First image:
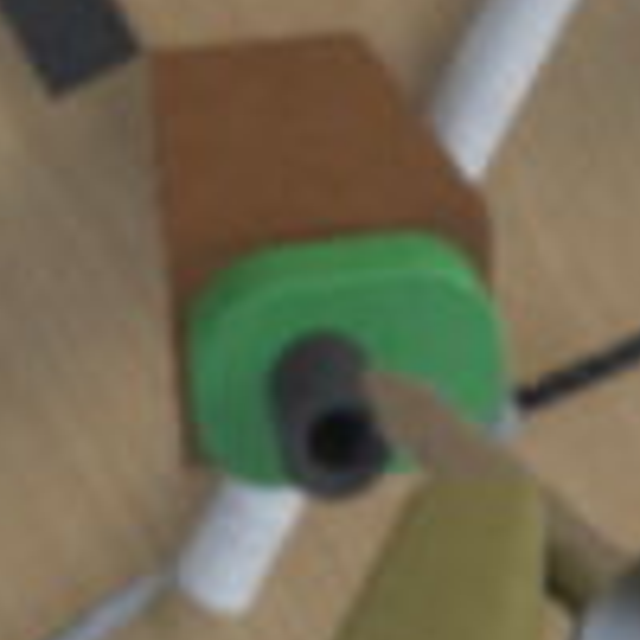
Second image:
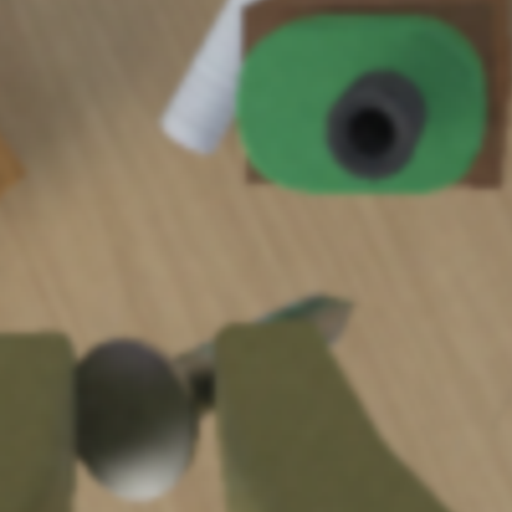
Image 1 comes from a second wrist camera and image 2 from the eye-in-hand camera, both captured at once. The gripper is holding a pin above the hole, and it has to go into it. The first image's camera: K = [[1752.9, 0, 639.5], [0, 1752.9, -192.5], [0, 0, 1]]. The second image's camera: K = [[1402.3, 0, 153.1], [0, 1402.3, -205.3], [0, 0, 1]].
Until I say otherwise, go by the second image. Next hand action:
Tilt the pin's rear end 16° right and 3° down in the image, pivoting on its tip. Move the pin 15 mm up in the image. Then slide it straight in.

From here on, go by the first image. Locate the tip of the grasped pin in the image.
[366, 371]

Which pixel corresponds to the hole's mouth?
[339, 446]

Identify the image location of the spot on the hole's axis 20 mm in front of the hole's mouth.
[368, 540]

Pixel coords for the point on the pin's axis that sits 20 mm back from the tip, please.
[473, 470]

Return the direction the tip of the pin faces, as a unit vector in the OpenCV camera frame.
[-0.54, -0.11, 0.83]

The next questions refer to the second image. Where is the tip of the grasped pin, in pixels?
[351, 305]

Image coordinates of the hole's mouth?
[370, 134]

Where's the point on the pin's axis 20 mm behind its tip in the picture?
[268, 346]

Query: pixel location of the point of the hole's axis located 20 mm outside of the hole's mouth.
[349, 167]

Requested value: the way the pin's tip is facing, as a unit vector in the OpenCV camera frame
[0.52, 0.11, 0.85]

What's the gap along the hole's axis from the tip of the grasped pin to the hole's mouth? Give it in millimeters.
20 mm

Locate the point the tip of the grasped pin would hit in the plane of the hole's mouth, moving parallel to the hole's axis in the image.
[370, 257]

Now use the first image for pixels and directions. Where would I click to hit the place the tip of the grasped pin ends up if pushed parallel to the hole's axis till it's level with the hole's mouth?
[338, 297]

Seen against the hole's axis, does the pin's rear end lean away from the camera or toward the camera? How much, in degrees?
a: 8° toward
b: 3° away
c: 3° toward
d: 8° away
d

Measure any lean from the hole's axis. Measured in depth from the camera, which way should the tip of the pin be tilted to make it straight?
Away from the camera
